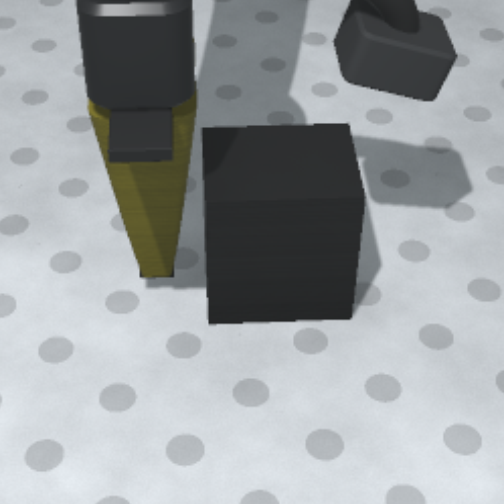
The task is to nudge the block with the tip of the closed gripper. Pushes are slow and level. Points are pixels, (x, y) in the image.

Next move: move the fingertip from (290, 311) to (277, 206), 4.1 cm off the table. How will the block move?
It slides along with almost no turn.
